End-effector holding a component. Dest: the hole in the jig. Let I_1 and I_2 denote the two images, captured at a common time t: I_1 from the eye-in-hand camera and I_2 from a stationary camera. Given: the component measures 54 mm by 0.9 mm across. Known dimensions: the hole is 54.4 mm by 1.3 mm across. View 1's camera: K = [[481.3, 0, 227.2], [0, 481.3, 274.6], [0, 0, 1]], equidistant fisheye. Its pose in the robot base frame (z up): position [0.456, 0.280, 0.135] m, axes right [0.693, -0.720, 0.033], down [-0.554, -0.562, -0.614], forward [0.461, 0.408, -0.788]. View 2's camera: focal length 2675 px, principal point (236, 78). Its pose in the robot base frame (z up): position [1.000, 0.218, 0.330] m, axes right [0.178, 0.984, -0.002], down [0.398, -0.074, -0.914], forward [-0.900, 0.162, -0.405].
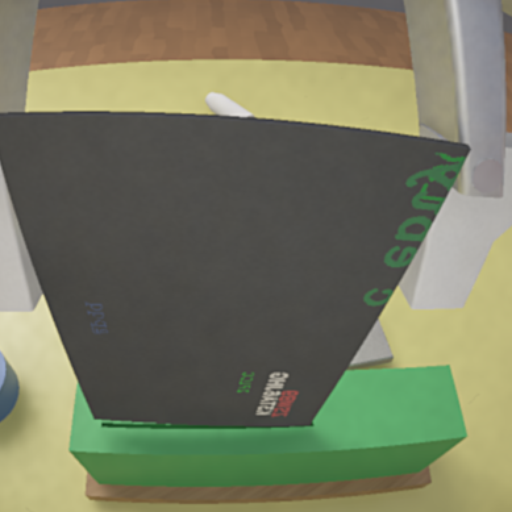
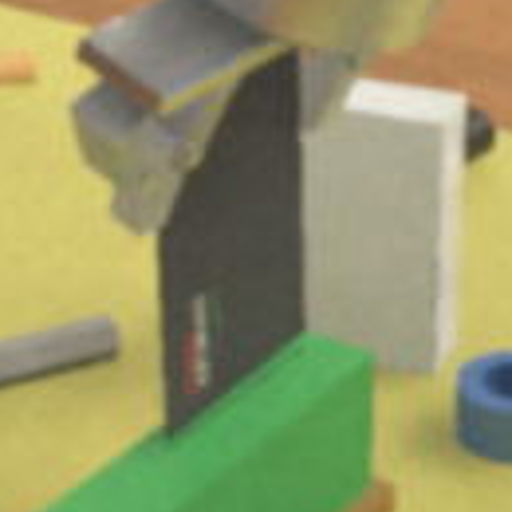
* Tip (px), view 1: (202, 423)
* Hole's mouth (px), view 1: (207, 426)
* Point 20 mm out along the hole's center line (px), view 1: (206, 395)
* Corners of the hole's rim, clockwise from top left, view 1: (105, 422), (309, 421), (310, 426), (104, 427)
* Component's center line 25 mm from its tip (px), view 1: (207, 381)
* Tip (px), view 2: (238, 385)
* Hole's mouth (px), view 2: (236, 398)
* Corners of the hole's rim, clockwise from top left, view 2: (165, 448), (297, 349), (302, 351), (170, 450)
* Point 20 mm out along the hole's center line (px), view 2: (235, 320)
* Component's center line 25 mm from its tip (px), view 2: (234, 289)
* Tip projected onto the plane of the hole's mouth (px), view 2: (238, 395)
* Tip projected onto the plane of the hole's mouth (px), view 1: (202, 427)
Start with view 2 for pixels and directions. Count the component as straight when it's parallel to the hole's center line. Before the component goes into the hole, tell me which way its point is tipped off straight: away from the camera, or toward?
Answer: Away
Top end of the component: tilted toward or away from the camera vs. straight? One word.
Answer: toward
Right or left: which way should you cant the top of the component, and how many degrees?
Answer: Right, 2 degrees
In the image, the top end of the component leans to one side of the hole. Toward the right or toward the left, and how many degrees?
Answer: Toward the left, 2°
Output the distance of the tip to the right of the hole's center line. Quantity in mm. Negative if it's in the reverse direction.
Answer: 1
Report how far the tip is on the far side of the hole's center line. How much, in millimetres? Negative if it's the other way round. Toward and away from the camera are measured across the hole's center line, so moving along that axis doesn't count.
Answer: 1
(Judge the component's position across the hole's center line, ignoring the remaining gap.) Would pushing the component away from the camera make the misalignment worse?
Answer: Yes
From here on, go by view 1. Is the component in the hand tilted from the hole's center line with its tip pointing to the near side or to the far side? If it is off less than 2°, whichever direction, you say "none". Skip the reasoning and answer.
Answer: none
